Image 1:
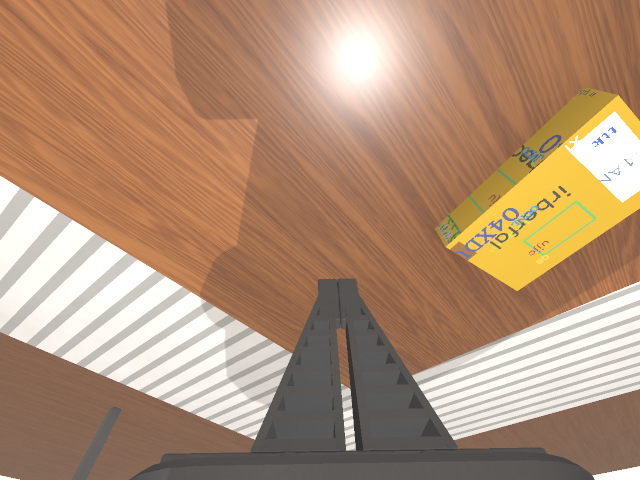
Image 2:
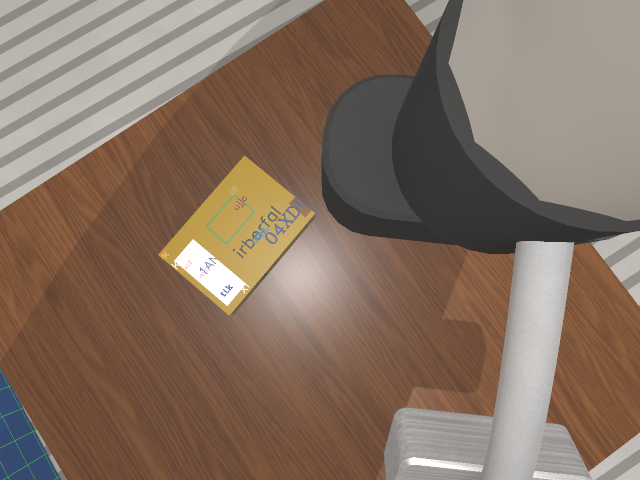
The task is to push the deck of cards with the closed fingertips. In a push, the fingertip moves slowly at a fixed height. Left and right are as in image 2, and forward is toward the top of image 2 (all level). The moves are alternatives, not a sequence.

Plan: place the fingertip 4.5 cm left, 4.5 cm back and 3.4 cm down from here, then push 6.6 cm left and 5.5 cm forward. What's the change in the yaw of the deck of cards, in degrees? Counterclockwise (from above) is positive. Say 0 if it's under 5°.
34

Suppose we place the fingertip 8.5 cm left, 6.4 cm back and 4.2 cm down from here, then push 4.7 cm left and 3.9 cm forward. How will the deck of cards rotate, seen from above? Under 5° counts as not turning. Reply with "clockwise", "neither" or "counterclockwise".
clockwise

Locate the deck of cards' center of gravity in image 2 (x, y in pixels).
(239, 235)

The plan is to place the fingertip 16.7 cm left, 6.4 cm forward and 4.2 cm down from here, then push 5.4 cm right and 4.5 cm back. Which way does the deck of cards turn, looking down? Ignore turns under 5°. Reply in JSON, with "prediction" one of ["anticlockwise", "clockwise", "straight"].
{"prediction": "clockwise"}

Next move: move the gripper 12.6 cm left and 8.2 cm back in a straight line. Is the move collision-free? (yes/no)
yes

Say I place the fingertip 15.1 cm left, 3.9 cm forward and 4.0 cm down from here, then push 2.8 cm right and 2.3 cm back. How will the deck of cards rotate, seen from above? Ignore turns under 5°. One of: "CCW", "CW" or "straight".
CW

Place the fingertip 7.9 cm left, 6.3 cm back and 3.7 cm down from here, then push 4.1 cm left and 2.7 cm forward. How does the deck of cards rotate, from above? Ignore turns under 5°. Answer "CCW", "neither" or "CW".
CW

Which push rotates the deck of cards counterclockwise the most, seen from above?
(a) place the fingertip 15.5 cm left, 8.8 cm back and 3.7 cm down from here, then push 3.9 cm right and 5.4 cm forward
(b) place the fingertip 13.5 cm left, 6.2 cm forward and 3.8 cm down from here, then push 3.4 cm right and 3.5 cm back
(a)

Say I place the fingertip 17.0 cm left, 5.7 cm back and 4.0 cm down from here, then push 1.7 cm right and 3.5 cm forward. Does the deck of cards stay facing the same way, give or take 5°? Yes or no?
No

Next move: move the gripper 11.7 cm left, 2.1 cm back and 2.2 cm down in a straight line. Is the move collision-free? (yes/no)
yes
